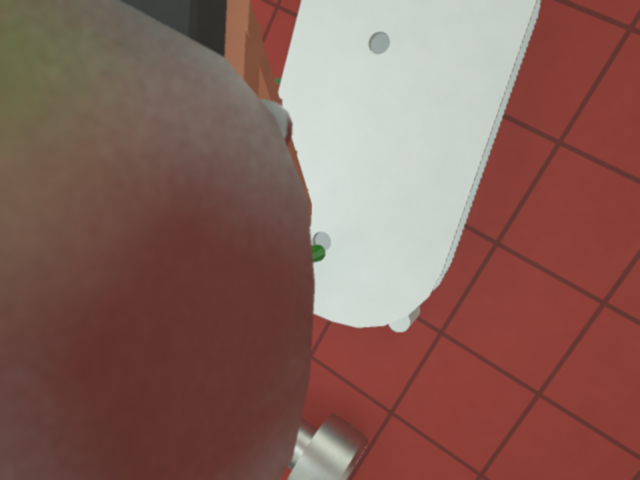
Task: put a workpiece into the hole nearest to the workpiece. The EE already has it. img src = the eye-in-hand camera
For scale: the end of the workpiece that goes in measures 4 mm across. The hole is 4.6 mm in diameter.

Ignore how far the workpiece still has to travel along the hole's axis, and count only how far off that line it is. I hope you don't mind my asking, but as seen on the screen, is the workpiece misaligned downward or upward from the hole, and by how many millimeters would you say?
Downward, 2 mm
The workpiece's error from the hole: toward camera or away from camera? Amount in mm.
Away from camera, 1 mm.
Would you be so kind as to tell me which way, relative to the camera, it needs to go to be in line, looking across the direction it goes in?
Toward the camera
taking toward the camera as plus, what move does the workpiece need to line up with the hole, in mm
+1 mm
